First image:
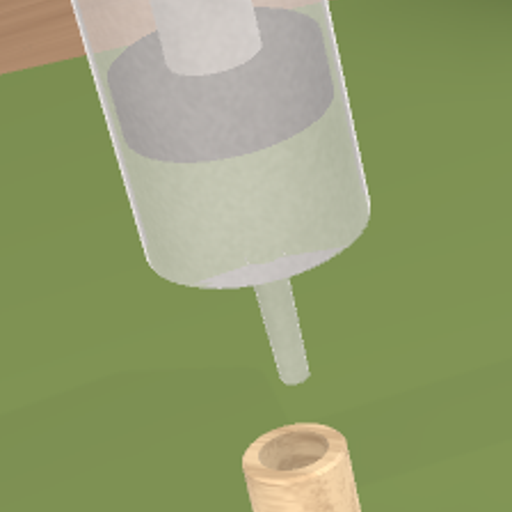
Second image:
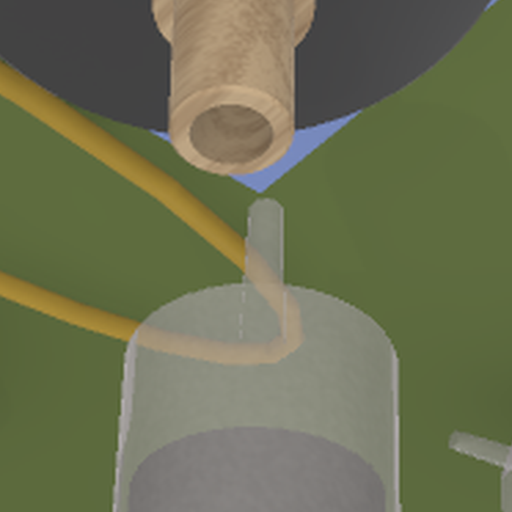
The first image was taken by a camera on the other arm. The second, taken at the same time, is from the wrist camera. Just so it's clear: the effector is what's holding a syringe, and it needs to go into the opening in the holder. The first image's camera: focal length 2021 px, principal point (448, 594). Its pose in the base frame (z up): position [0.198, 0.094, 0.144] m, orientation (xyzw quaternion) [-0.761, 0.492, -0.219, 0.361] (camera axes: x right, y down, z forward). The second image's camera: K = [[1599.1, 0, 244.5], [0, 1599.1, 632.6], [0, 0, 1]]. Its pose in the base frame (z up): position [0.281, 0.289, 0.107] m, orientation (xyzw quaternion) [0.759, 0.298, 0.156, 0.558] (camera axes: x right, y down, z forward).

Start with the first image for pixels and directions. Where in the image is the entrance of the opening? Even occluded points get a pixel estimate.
(293, 450)
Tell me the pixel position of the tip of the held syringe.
(295, 376)
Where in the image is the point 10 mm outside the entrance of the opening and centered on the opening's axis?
(275, 370)
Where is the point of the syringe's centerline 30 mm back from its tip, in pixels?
(230, 119)
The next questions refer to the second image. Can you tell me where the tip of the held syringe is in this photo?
(266, 210)
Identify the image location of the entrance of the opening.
(231, 135)
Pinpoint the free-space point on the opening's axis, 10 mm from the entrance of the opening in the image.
(229, 221)
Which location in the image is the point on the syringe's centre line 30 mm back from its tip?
(257, 490)
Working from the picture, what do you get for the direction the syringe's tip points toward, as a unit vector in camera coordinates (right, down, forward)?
[0.03, -0.89, 0.45]
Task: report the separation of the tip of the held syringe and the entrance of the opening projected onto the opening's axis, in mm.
6.9 mm
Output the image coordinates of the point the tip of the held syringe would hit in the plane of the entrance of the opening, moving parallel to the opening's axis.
(266, 151)
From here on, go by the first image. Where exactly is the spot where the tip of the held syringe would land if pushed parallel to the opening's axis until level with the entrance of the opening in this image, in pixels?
(307, 430)
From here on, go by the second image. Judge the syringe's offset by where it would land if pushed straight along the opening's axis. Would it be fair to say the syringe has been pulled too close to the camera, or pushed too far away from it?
pushed
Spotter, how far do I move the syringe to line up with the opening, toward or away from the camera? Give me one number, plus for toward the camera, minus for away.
+2.1 mm
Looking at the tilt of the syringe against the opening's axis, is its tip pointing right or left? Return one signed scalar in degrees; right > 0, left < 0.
1
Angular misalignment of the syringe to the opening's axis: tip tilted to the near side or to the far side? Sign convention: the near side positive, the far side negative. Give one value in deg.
-1
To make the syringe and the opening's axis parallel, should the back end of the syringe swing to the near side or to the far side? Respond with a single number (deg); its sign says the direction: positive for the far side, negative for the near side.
1
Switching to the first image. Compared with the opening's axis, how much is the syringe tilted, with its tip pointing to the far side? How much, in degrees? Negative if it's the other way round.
1
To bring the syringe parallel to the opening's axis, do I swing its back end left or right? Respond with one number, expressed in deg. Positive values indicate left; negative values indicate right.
-1
